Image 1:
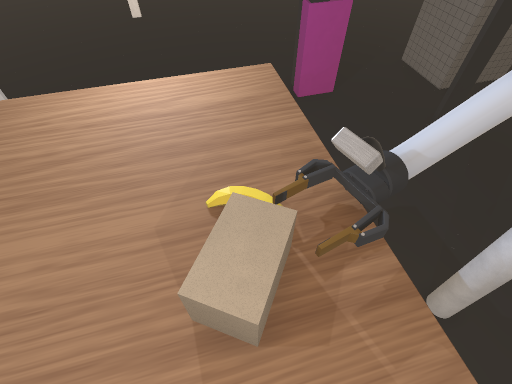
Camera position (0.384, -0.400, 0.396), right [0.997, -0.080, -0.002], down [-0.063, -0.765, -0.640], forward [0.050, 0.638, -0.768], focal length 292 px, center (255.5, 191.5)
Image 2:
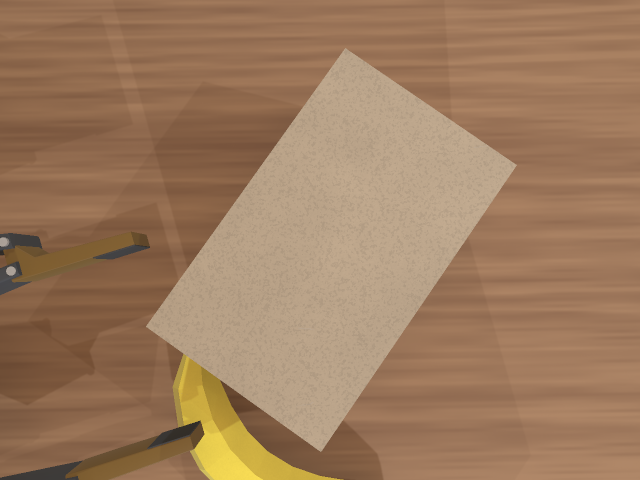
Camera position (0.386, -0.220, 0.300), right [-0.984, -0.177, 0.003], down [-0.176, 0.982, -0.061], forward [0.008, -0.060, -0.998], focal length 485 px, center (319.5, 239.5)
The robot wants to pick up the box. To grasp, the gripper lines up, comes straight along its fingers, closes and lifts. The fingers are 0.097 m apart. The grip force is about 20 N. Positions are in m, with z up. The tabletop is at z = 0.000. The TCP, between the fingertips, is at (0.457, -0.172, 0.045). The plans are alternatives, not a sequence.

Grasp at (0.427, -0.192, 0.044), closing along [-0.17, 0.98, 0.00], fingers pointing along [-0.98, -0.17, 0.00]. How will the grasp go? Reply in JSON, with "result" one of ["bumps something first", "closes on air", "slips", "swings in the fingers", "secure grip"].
{"result": "slips"}

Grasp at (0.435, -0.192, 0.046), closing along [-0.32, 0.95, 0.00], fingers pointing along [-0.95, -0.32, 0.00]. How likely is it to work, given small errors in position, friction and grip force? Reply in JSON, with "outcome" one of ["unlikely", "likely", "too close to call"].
{"outcome": "unlikely"}

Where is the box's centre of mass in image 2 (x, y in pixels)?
(330, 249)

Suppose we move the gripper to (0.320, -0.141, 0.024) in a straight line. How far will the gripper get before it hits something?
About 0.027 m
